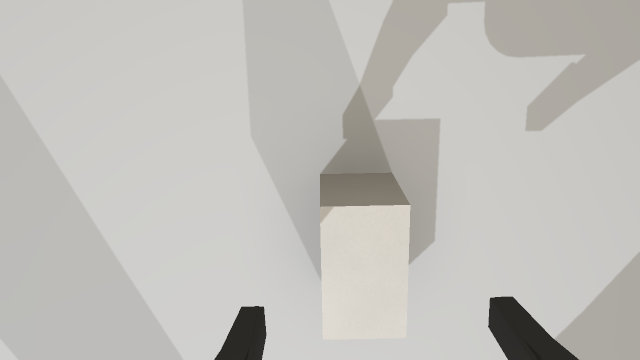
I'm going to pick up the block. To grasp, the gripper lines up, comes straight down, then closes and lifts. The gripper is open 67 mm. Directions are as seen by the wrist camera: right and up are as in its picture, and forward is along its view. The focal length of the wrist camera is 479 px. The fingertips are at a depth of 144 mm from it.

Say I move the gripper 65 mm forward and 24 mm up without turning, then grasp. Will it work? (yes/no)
yes

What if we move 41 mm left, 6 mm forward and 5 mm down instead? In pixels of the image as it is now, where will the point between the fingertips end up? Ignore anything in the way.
[243, 325]

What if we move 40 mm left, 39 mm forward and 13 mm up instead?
[259, 252]
